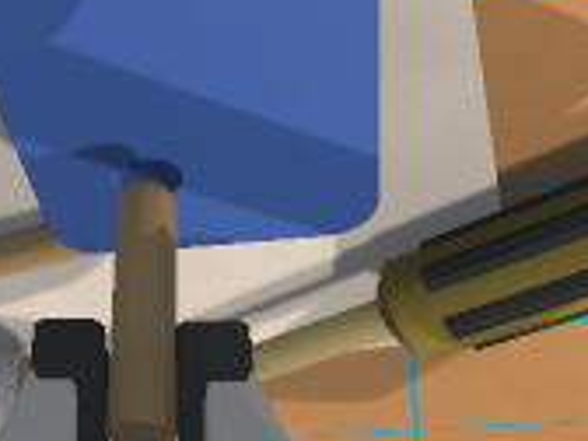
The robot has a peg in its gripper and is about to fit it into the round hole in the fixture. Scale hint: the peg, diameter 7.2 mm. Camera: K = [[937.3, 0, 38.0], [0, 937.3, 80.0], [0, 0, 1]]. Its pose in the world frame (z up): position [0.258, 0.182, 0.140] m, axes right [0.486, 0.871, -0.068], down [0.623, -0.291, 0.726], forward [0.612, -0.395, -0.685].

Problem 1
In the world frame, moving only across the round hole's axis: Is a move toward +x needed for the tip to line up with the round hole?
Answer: Yes
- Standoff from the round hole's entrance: 0.0060 m
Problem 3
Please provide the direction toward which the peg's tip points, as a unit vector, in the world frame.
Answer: [0.01, 0.03, -1.00]
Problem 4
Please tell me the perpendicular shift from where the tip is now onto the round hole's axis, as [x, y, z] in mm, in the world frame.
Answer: [6.1, -2.3, 0.0]
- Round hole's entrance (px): (150,179)
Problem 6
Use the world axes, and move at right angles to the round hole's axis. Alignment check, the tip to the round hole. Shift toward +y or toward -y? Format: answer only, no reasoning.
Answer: -y
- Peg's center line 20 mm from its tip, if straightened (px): (149,333)
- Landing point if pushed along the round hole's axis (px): (146,148)
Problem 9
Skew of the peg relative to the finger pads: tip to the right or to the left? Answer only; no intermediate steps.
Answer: Right
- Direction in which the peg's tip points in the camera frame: [0.10, -0.73, 0.68]
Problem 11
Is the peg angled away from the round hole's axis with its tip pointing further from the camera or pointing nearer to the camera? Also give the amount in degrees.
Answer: 0.0°
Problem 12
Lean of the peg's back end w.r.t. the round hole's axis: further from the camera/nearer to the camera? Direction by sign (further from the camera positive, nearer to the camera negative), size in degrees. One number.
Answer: 0.0
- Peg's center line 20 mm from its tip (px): (143,333)
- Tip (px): (147,186)
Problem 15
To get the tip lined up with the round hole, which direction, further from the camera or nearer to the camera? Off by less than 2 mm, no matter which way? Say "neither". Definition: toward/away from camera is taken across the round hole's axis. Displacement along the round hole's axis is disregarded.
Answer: Further
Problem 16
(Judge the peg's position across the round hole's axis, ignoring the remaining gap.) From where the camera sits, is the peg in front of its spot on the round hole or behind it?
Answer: in front
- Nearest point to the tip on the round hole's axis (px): (150,216)
